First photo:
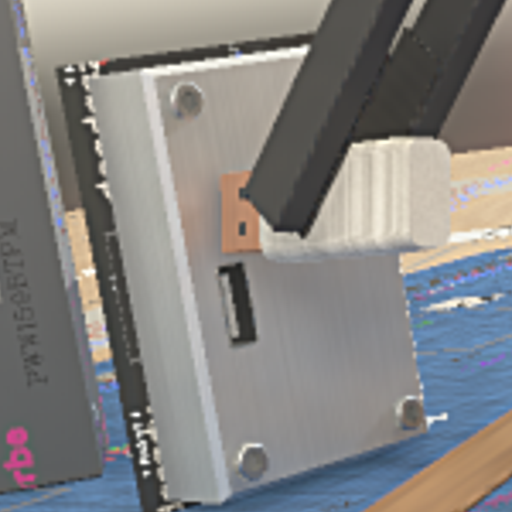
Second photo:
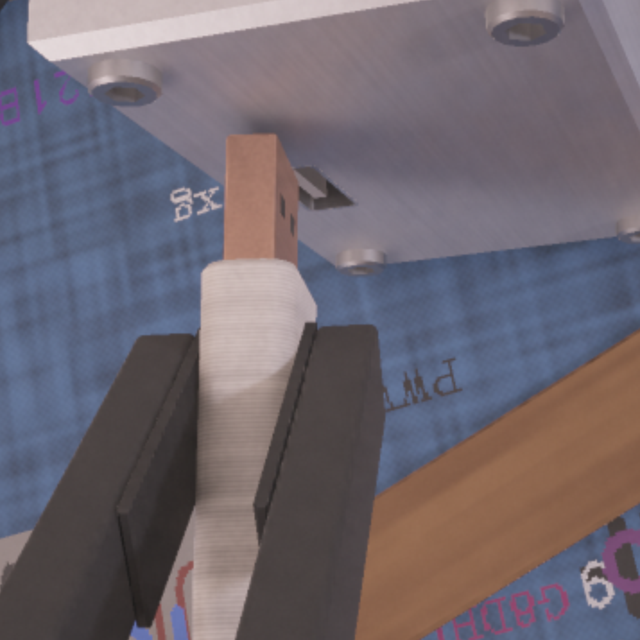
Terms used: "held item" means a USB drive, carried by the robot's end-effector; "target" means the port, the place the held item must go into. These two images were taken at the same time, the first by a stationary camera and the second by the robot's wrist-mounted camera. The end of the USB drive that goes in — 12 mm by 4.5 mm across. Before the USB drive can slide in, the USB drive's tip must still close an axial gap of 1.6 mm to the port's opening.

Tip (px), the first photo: [232, 214]
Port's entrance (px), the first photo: [237, 304]
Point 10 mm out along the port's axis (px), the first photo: [278, 304]
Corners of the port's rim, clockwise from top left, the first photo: [217, 267], [243, 261], [257, 341], [231, 348]
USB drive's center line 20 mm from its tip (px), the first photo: [314, 205]
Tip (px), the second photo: [263, 158]
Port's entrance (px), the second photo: [311, 189]
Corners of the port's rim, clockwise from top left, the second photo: [263, 172], [311, 165], [356, 204], [311, 210]
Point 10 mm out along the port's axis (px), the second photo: [312, 284]
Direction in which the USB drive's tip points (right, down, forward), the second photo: [-0.03, -0.96, 0.28]
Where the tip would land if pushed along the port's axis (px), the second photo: [263, 141]
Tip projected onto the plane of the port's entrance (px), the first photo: [225, 215]
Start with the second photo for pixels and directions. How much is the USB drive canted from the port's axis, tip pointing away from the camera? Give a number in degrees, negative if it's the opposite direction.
+1
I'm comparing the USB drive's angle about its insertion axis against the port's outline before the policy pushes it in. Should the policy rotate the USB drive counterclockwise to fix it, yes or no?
Yes.
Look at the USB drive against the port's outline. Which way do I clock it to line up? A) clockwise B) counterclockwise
B
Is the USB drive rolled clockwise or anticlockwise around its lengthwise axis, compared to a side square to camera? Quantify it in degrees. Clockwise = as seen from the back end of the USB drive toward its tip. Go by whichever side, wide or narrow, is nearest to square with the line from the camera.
11 degrees anticlockwise
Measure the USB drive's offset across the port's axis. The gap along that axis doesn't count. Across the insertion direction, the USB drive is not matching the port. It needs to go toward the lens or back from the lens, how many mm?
Back from the lens, 13 mm.
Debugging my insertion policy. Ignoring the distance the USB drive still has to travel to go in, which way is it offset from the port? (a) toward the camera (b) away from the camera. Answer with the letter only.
a
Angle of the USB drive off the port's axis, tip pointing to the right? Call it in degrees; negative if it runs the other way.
+1
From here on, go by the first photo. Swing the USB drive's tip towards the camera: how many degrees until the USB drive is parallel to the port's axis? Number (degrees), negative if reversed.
+1
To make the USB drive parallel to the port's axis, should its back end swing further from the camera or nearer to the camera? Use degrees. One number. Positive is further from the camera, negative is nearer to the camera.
+1
